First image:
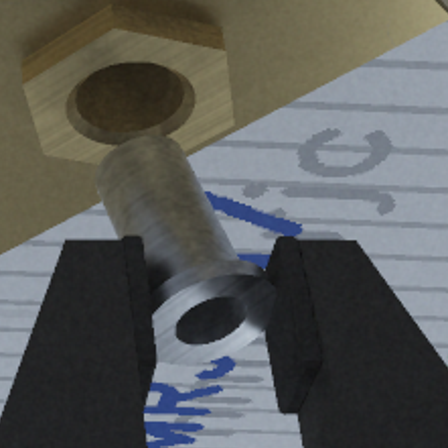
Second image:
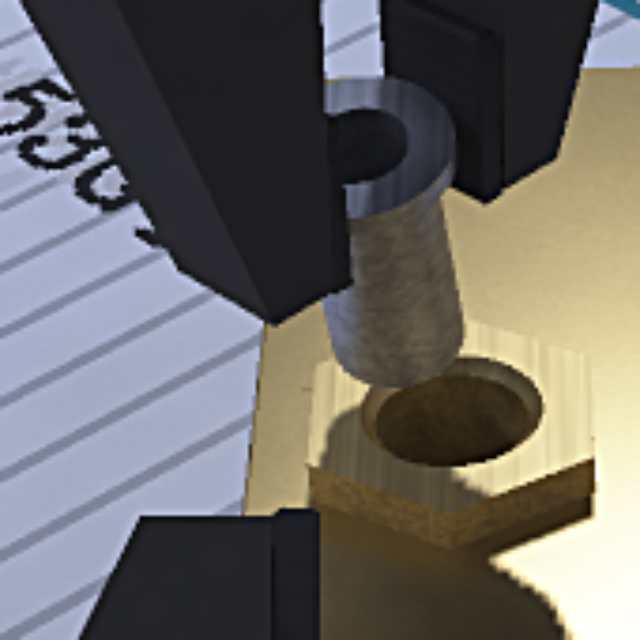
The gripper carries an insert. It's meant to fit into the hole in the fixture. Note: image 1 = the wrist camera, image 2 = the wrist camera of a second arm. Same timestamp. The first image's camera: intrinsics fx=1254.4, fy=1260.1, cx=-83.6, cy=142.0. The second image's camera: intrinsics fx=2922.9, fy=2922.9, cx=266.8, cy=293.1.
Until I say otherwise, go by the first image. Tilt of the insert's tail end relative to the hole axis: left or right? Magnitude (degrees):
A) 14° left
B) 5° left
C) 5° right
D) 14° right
D

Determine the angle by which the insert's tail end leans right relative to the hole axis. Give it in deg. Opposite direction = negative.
+14
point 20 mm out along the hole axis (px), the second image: [439, 210]

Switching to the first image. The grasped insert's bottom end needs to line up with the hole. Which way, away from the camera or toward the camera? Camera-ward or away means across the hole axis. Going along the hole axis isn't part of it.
toward
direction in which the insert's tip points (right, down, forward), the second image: [0.17, 0.65, 0.74]
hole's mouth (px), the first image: [130, 105]
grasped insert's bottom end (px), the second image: [398, 335]
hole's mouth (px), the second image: [451, 409]

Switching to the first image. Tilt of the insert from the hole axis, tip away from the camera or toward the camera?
away

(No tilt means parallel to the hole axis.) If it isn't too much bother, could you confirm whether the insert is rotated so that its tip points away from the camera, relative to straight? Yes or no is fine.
Yes
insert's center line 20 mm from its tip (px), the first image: [200, 299]
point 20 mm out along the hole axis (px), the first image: [147, 245]
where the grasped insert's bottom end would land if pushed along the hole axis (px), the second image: [402, 392]
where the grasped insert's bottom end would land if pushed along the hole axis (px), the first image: [134, 130]
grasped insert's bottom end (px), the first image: [139, 169]
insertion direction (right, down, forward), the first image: [0.01, -0.78, 0.63]

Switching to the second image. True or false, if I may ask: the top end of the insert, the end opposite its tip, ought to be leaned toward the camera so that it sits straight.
False

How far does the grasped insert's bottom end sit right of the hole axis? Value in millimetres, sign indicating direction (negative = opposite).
-4.0

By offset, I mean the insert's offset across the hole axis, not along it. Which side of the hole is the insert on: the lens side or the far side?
the far side
